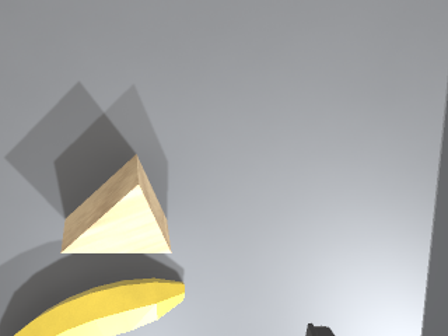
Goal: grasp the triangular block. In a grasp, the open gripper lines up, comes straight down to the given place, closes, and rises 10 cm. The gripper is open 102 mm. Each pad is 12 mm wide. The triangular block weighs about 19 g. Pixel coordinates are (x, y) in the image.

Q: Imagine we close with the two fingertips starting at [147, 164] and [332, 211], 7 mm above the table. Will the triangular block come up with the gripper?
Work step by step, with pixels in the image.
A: Way in: a finger hits the triangular block at [144, 196].
Answer: No
